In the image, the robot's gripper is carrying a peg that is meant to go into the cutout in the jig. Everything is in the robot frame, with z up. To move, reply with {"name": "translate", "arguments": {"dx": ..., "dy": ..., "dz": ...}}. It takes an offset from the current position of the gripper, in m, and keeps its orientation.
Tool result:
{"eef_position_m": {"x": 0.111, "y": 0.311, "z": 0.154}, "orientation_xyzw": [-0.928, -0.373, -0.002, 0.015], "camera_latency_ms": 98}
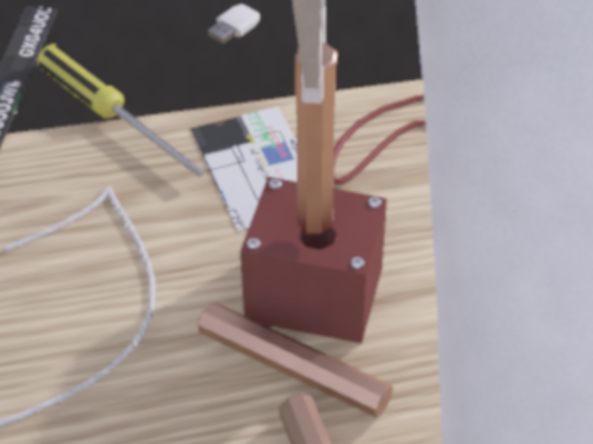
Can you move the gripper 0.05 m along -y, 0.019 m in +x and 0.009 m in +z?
{"name": "translate", "arguments": {"dx": 0.019, "dy": -0.050, "dz": 0.009}}

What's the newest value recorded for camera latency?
98 ms

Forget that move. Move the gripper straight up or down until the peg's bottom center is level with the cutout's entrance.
{"name": "translate", "arguments": {"dx": 0.000, "dy": 0.000, "dz": -0.009}}
